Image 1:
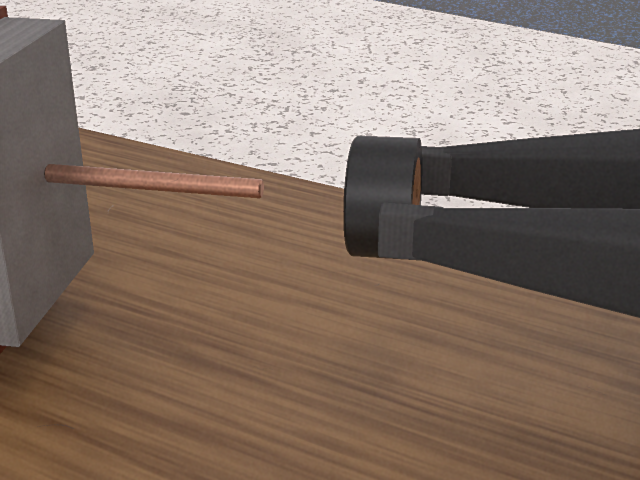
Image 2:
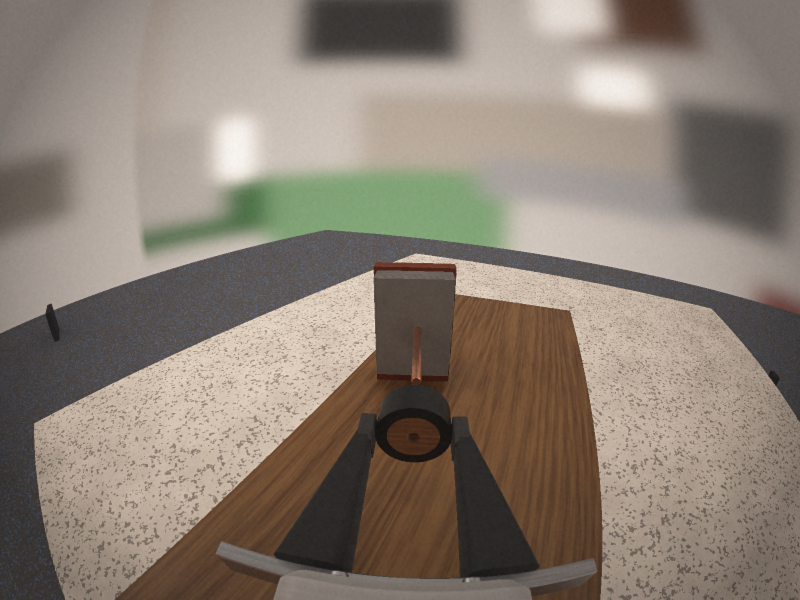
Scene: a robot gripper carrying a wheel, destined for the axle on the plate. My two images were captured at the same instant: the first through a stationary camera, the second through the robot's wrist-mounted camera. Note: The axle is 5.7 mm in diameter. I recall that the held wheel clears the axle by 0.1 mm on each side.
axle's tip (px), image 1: (262, 188)
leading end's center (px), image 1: (352, 195)
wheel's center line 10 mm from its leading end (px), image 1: (387, 197)
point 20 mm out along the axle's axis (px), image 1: (329, 193)
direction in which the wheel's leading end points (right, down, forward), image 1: [-0.98, -0.06, 0.18]
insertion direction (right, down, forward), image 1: [-0.99, -0.08, 0.15]
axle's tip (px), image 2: (416, 381)
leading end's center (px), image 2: (415, 412)
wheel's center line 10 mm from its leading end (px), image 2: (414, 425)
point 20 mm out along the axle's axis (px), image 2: (415, 403)
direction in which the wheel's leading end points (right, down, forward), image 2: [0.08, -0.32, 0.94]
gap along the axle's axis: 26.8 mm
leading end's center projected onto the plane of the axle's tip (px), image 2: (416, 381)
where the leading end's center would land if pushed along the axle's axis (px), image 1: (262, 189)

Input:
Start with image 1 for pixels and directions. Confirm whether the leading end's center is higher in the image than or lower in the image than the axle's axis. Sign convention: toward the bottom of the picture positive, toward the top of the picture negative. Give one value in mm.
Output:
0.1

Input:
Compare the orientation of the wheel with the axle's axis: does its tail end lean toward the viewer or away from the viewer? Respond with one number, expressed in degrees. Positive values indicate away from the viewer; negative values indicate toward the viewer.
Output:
-2
